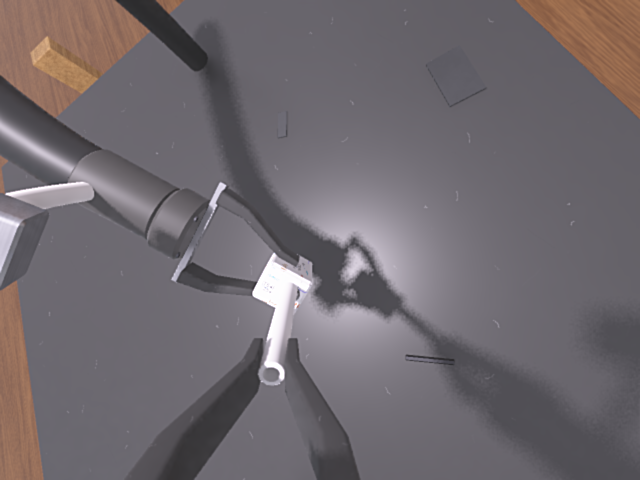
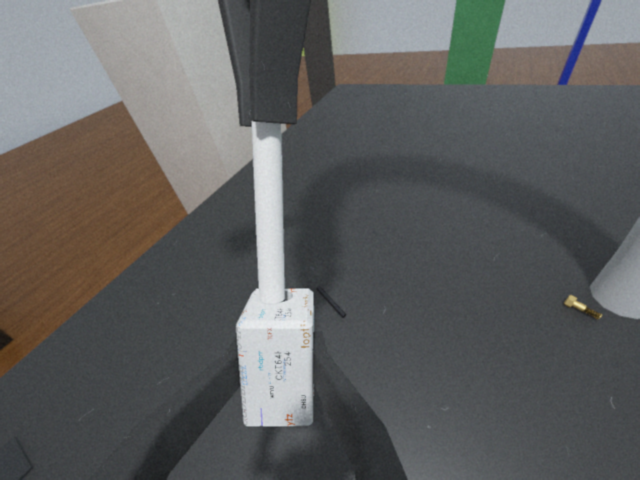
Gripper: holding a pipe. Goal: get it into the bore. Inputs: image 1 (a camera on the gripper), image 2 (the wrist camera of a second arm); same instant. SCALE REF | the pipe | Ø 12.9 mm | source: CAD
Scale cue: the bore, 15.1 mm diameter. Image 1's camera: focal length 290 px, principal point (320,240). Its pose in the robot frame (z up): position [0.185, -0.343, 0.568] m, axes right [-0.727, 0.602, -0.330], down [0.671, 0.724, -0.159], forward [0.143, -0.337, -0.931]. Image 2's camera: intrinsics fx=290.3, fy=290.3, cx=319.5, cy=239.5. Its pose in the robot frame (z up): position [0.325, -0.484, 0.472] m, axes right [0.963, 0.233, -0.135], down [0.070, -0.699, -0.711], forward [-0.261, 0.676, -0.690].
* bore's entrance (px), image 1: (290,293)
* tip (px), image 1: (289,289)
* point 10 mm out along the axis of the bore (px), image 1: (289,299)
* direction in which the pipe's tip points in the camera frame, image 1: [-0.02, -0.24, 0.97]
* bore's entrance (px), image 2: (279,296)
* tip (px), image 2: (272,297)
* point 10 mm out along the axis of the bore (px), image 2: (278,278)
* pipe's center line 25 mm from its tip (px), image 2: (270,252)
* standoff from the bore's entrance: 0.5 mm
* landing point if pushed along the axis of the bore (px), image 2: (272,298)
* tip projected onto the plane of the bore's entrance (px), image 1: (289,289)
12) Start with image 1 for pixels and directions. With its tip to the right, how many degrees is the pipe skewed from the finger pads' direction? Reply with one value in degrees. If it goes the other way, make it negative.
0.3
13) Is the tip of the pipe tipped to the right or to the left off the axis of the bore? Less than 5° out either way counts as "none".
none
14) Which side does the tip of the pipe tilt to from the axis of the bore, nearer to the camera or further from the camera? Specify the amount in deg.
nearer, 0.5°
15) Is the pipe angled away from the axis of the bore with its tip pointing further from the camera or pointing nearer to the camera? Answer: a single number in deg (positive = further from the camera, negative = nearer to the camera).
-0.5
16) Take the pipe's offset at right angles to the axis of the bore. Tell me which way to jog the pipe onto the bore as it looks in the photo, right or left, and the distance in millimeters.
Right, 1.8 millimeters
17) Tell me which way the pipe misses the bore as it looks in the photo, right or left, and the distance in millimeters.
Left, 1.8 millimeters
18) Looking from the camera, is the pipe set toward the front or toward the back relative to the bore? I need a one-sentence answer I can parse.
It is set toward the front.
